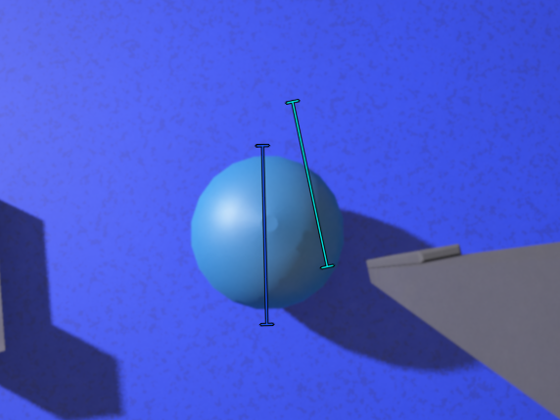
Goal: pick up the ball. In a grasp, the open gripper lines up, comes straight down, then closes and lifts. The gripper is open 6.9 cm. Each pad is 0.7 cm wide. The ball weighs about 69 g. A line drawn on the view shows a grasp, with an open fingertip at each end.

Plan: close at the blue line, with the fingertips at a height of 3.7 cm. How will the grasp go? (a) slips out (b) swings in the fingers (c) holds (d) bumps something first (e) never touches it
c
